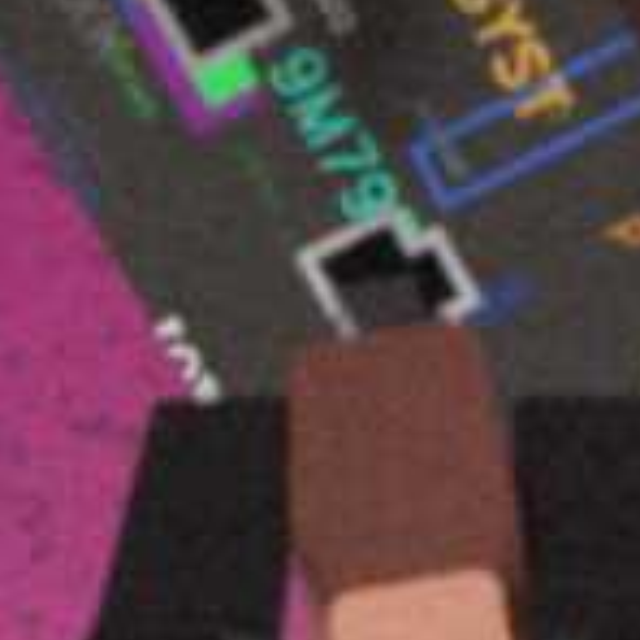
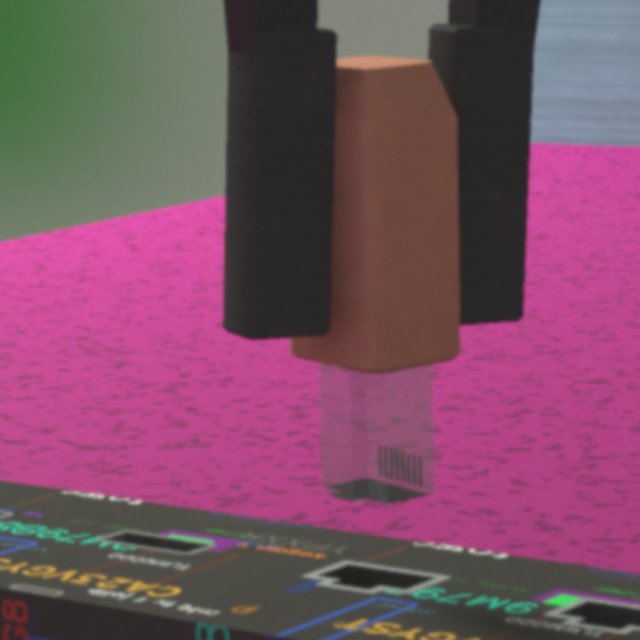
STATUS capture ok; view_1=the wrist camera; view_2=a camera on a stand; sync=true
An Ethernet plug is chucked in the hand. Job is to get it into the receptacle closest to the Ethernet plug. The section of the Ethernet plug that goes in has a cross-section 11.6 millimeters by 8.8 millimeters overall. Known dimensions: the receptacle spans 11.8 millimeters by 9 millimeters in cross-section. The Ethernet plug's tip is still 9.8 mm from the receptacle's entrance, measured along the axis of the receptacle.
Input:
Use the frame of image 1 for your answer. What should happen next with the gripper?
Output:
Swing the Ethernet plug's back end 2 deg left, pivoting on its tip. Turn it 18 deg counterclockwise, as seen from its back end. Then slide it straight in.
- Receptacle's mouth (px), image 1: x=386, y=301
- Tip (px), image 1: x=386, y=349
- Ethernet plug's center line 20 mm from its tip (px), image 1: x=401, y=462
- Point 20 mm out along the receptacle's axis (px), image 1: x=389, y=406
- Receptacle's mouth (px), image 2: x=376, y=577
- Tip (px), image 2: x=377, y=490
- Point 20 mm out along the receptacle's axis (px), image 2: x=376, y=400
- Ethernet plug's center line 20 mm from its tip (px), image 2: x=373, y=312
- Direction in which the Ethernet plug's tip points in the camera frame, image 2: [0.04, 0.98, 0.22]
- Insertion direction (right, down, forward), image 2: [0.01, 0.98, 0.18]
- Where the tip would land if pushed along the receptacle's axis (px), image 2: x=377, y=577
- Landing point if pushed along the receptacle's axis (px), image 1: x=385, y=301
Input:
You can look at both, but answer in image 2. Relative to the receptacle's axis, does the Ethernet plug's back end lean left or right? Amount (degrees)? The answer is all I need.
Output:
Left, 1 deg
